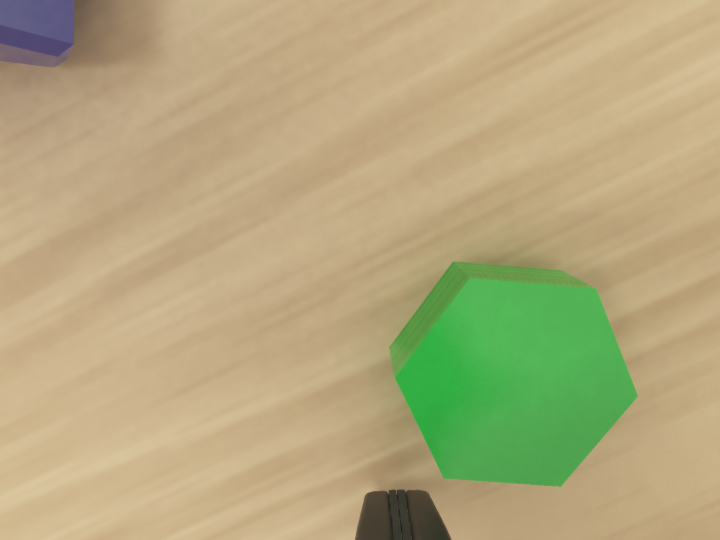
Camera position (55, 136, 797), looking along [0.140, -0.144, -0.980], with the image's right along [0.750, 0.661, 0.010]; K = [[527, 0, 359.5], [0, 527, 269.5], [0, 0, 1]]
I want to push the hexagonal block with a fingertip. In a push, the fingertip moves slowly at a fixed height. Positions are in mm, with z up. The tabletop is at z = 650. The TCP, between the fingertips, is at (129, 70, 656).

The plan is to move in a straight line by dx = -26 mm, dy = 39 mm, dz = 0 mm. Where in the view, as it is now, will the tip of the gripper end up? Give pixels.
(421, 350)

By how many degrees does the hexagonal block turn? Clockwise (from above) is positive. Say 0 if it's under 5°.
32
